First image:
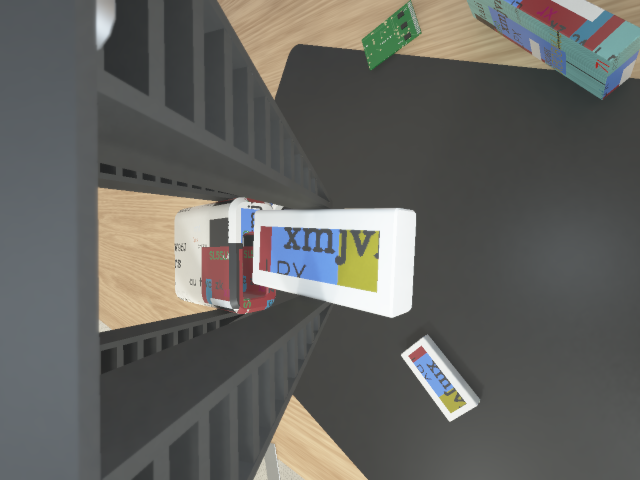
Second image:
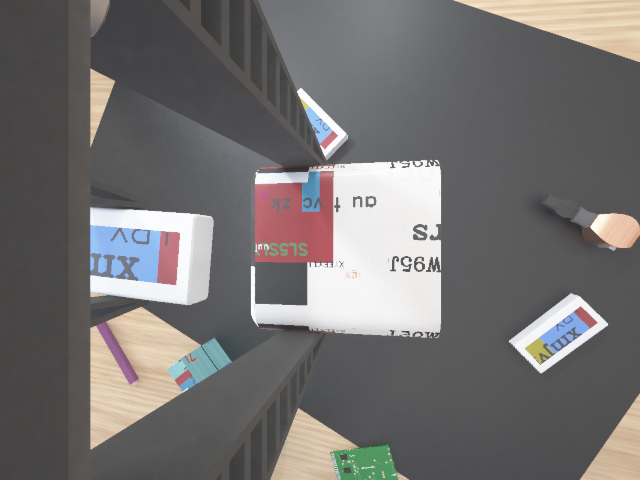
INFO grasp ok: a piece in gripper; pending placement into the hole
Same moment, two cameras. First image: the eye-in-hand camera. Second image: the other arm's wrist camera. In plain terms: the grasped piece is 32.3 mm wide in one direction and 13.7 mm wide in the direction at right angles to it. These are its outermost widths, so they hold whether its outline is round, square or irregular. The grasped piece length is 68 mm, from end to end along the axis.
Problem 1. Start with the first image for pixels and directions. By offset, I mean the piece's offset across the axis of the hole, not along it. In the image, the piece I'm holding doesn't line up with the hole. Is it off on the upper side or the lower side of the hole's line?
upper
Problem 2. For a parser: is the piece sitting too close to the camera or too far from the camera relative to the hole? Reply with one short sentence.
It is too close to the camera.
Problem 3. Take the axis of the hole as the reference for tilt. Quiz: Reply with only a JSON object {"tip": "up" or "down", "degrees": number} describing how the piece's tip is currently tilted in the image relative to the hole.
{"tip": "up", "degrees": 5}
